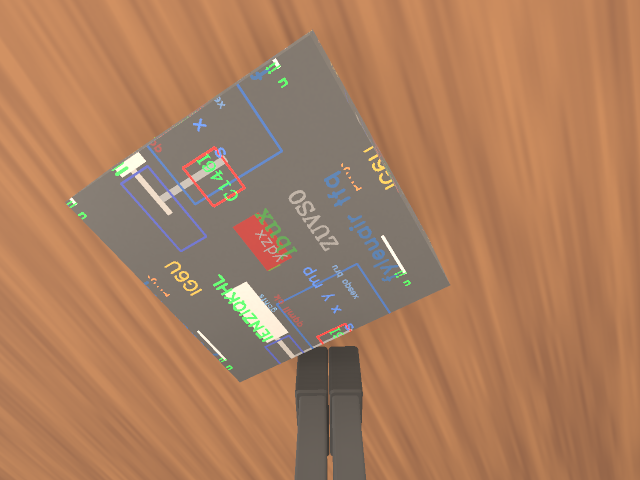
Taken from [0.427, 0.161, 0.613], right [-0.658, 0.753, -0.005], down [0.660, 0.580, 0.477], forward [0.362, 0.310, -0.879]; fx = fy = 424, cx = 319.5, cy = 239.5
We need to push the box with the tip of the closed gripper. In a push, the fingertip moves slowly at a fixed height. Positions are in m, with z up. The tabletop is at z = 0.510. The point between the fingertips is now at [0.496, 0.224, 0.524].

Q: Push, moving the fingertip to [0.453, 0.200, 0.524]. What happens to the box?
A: It slides, and turns counterclockwise by about 35° (seen from above).
